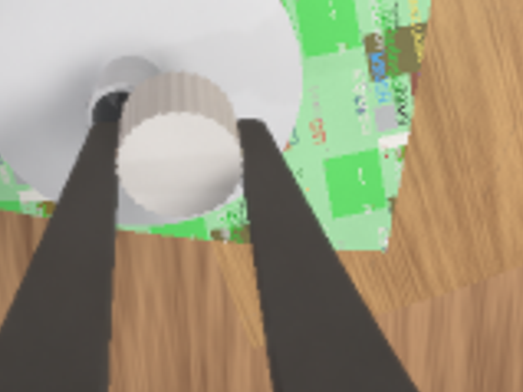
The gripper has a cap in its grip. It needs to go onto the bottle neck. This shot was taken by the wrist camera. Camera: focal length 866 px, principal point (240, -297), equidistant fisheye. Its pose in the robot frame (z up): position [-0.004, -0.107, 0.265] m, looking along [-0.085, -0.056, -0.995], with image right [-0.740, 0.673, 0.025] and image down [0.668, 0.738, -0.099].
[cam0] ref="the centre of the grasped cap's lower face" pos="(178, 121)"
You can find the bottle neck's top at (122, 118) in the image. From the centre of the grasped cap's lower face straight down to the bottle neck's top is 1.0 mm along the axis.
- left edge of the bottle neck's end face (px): (85, 110)
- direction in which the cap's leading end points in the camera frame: [-0.08, 0.03, 1.00]
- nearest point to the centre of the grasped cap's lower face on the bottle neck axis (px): (121, 120)
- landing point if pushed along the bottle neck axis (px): (178, 119)
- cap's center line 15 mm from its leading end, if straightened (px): (173, 159)
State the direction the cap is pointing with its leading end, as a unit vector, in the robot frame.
[-0.01, -0.09, -1.00]
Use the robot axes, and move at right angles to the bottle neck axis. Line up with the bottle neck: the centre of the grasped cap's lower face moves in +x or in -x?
+x
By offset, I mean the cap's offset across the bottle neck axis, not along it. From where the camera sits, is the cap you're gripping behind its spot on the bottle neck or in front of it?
In front
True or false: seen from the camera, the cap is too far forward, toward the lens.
True
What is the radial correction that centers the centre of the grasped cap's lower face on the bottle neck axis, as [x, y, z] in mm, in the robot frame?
[6.8, -6.1, 0.0]
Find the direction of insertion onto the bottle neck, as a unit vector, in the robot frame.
[0.00, 0.00, -1.00]
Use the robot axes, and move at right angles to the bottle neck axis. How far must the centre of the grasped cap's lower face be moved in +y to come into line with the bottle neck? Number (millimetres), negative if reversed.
-6.1
